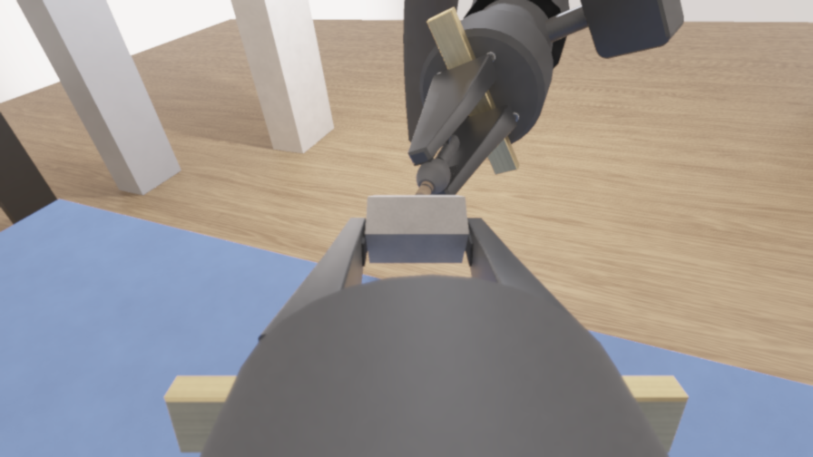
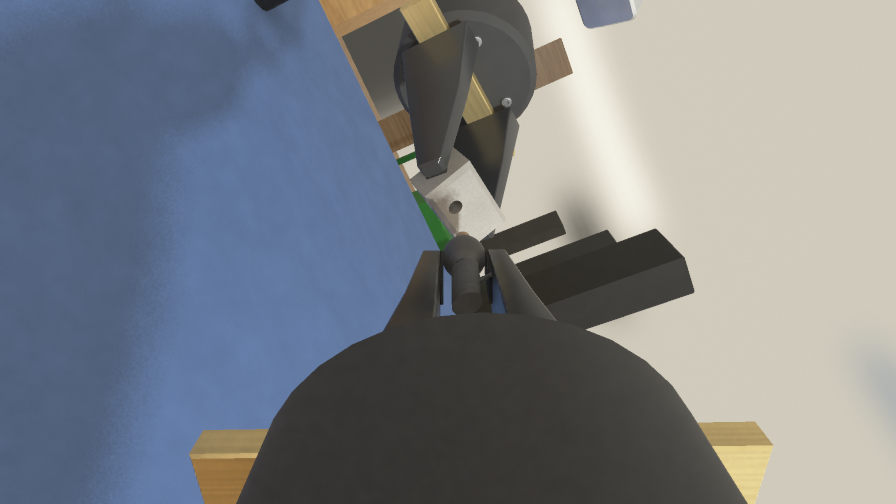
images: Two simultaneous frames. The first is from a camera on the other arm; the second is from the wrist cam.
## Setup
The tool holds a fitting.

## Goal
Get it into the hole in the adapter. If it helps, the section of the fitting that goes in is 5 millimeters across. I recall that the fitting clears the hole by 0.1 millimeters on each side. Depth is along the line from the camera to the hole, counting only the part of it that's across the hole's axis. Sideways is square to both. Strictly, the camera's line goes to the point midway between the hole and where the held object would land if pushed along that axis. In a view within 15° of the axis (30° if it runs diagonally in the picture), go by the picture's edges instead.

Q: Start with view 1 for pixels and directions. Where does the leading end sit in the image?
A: x=420, y=197
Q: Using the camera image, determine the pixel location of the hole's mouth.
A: x=430, y=214
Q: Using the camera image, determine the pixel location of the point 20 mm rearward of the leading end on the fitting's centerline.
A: x=437, y=169
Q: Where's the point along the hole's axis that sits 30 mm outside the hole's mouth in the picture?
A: x=428, y=151
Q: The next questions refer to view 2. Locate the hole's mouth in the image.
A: x=455, y=207
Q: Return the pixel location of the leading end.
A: x=462, y=237
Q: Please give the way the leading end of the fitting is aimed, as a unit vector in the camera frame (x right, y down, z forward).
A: [0.00, -0.40, 0.92]
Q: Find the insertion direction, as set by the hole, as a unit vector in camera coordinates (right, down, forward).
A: [-0.42, -0.49, 0.76]
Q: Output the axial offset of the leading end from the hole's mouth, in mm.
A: 11.2
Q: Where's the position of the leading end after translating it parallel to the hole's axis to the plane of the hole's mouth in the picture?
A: x=448, y=222
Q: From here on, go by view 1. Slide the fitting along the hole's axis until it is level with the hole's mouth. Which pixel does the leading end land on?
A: x=421, y=222
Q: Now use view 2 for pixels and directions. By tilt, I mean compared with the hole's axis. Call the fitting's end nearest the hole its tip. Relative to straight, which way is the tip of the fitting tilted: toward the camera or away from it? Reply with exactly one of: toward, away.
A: away
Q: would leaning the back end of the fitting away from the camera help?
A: yes
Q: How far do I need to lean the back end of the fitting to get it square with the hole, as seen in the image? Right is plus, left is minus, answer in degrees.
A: 13.6°
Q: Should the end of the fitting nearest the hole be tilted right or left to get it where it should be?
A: left
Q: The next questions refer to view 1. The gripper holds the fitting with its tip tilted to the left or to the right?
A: The tip is tilted to the left.
